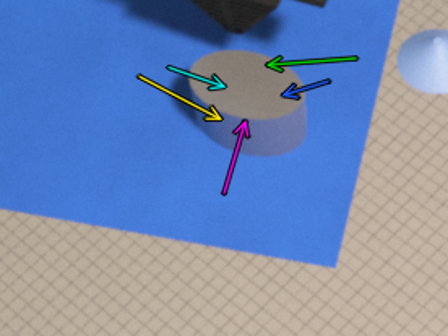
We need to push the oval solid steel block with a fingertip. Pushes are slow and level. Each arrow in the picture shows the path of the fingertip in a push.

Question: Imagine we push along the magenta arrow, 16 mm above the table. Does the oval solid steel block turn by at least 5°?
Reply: No
